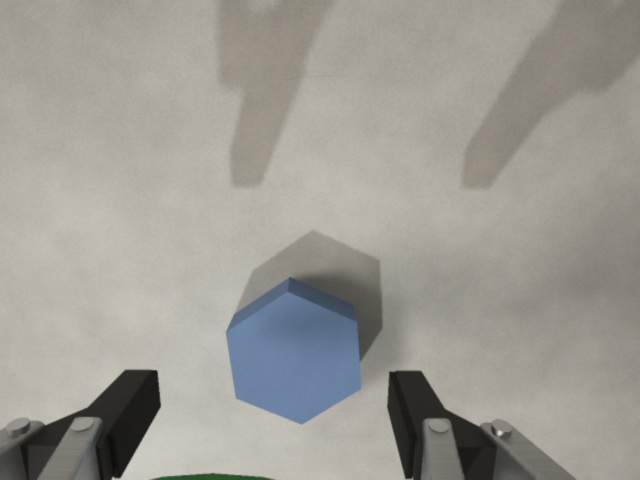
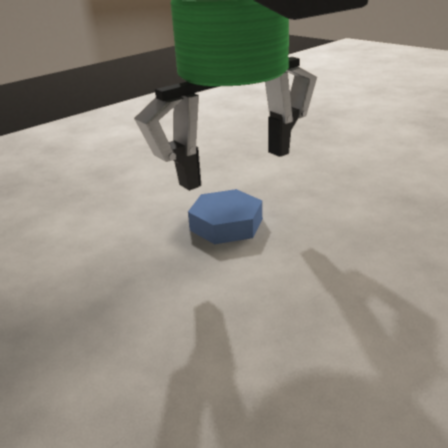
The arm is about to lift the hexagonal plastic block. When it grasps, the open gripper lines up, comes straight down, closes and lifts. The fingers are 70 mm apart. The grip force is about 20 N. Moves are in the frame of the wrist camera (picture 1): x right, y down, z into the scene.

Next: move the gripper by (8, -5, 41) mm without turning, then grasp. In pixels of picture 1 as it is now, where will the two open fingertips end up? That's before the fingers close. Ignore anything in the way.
(218, 339) and (391, 340)

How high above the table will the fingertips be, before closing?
8 mm

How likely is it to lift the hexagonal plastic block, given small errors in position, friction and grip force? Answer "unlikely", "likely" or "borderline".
likely
